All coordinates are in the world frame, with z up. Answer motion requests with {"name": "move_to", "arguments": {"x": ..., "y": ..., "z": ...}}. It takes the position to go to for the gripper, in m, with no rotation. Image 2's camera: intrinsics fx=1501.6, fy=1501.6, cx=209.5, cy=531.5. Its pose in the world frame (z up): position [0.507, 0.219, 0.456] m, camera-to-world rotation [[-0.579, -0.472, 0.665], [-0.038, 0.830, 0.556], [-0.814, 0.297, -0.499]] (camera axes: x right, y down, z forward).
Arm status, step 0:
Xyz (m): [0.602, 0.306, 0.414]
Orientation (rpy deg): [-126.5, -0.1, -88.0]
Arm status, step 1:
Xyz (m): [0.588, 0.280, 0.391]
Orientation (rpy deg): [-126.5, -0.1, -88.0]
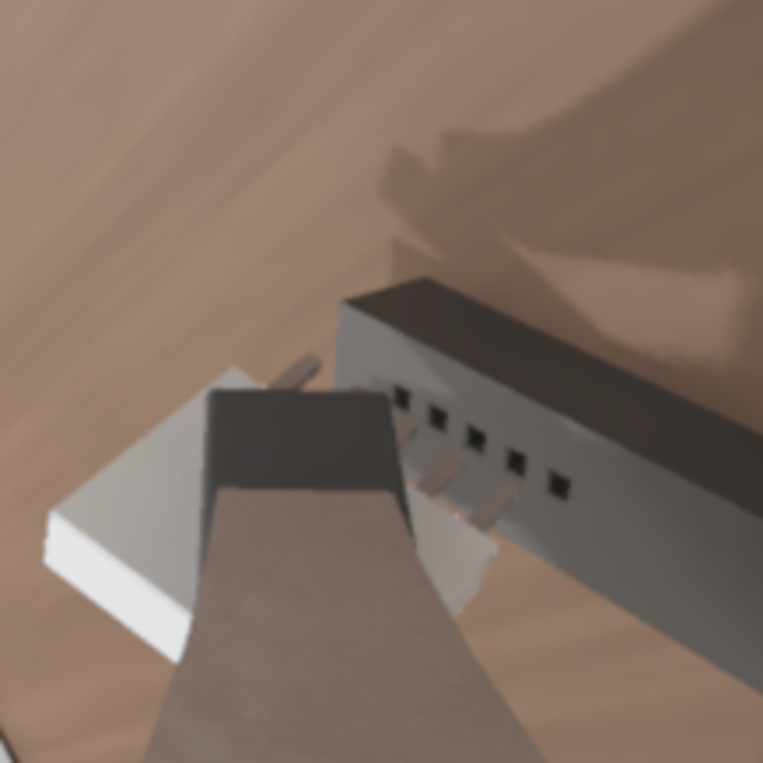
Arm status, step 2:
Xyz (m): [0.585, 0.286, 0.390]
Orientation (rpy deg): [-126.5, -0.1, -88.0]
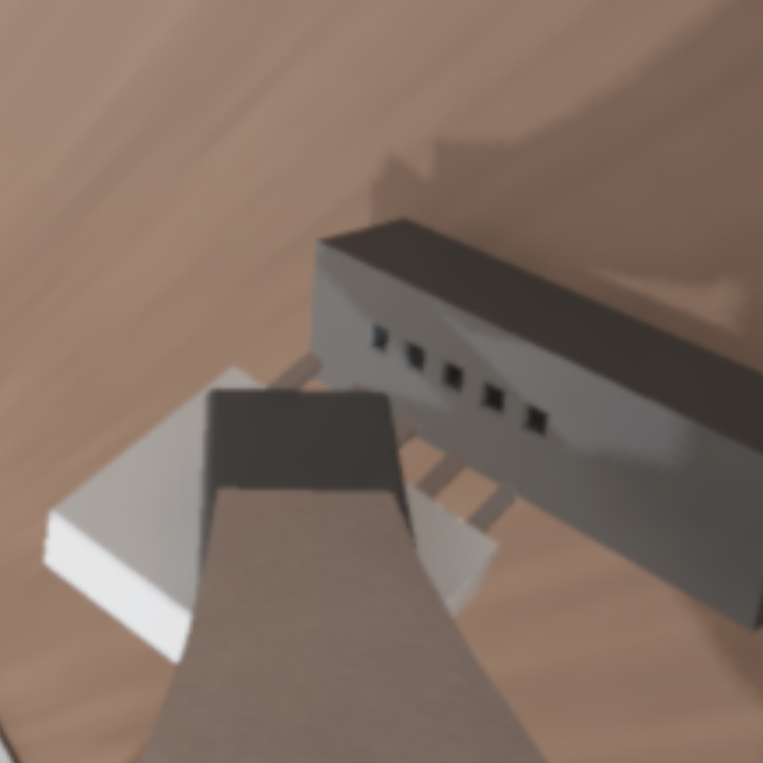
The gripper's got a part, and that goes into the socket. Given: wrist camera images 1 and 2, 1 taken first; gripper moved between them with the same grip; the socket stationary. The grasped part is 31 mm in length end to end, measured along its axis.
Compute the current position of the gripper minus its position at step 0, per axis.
[-0.017, -0.020, -0.024]

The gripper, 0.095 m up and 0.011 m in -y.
{"name": "move_to", "arguments": {"x": 0.585, "y": 0.275, "z": 0.485}}
